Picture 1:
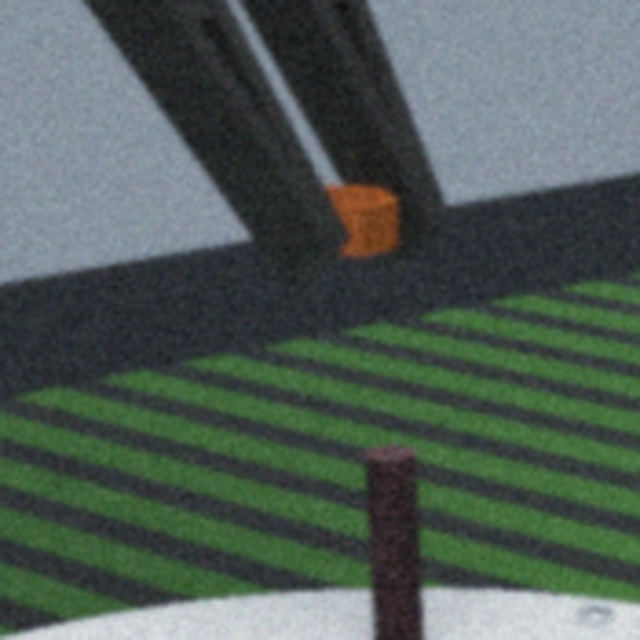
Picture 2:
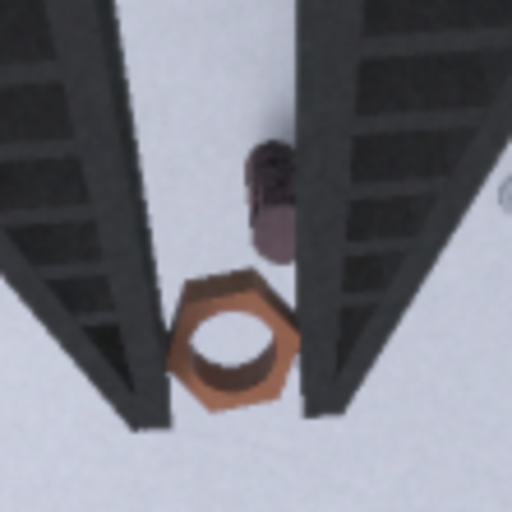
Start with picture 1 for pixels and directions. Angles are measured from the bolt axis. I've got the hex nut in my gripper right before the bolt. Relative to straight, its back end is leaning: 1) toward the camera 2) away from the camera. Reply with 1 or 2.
1

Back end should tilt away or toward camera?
away

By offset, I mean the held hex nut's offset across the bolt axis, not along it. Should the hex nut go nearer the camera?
No

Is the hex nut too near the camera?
Yes

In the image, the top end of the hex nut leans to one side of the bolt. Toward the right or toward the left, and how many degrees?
Toward the right, 3.5°

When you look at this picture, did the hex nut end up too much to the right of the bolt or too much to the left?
left

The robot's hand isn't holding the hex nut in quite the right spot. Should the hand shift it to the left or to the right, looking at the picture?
It should shift it to the right.

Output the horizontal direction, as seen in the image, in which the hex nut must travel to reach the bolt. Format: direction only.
right
